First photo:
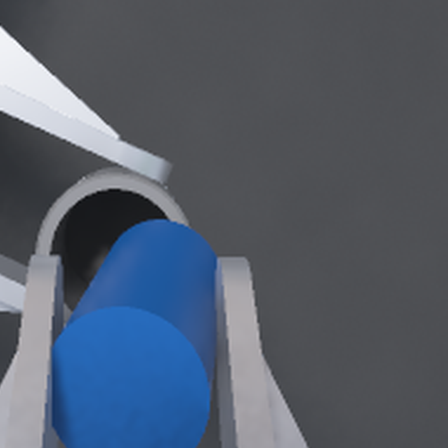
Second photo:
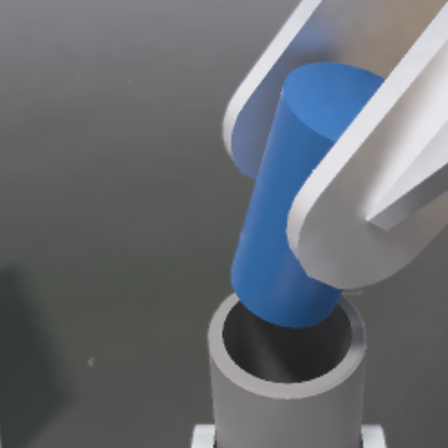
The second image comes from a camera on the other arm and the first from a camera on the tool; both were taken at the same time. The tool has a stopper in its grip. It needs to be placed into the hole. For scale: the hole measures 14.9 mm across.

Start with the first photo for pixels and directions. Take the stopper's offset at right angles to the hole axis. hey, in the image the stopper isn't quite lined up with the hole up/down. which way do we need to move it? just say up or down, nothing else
up
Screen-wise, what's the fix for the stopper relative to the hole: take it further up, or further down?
Take it further up on the screen.
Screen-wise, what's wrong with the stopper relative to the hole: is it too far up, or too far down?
It's too far down on the screen.
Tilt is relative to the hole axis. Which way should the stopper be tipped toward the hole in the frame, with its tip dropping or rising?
dropping
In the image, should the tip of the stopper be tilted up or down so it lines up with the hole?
down
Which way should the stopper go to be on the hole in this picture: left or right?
left
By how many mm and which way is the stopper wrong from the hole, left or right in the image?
5 mm right
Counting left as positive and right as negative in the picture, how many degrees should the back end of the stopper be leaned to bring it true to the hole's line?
-8°
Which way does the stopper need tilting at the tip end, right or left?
Left
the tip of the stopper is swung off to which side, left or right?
right
